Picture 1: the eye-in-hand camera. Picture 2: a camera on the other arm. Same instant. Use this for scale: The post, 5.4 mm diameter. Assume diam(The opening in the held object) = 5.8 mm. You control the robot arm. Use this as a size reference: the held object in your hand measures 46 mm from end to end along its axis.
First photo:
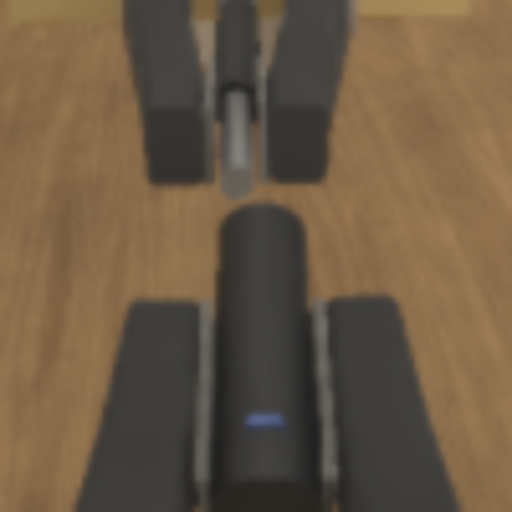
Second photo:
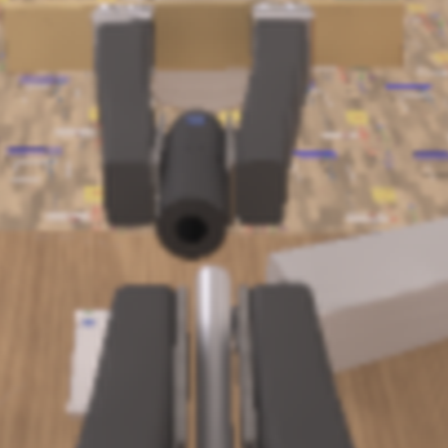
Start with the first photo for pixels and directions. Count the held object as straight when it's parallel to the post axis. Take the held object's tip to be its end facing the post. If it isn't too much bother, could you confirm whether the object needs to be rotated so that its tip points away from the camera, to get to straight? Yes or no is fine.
Yes
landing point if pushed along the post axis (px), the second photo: (190, 288)
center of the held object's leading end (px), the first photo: (261, 234)
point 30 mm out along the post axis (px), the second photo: (211, 161)
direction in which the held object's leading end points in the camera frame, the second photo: [-0.01, 0.32, -0.95]
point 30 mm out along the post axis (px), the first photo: (236, 273)
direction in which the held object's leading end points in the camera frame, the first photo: [-0.01, -0.58, 0.81]
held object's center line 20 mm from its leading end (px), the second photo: (194, 184)
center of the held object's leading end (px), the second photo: (191, 229)
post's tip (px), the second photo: (212, 278)
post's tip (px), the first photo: (236, 182)
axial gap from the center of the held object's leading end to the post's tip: 14.1 mm
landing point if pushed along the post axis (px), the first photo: (260, 195)
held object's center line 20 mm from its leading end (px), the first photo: (263, 338)
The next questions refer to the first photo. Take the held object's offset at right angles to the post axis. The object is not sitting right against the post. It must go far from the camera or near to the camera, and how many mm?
Near to the camera, by 2.1 mm.
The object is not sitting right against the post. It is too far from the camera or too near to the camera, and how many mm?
Too far from the camera, by 2.1 mm.
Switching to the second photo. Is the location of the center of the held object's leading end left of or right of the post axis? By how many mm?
3.5 mm left
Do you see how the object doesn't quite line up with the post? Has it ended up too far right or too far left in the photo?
It's ended up too far left.
